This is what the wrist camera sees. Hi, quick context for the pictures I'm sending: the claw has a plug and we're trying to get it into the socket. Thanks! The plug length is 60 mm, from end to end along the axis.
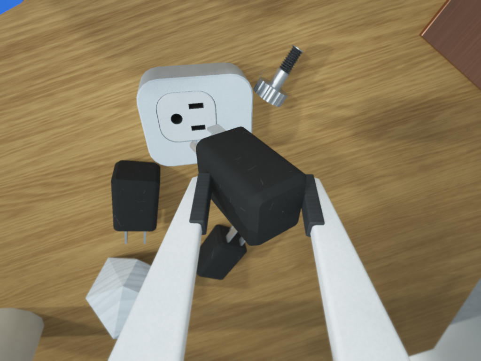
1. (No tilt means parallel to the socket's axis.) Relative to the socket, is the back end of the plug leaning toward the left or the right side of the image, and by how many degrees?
Toward the right side, 22 degrees
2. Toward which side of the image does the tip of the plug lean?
Left
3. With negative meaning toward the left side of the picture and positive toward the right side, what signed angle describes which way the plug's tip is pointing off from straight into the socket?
-22°
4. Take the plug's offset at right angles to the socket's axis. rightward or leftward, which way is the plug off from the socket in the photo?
rightward
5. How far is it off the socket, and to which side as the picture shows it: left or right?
6 mm to the right
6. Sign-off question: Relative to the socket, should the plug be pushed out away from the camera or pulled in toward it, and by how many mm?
In toward the camera, 4 mm
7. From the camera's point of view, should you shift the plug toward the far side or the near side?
The near side
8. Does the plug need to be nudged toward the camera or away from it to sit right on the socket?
Toward it
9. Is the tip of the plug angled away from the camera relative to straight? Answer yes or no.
no
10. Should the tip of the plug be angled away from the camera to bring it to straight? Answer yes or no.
yes
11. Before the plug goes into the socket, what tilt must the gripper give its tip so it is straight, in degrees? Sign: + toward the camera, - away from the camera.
-3°
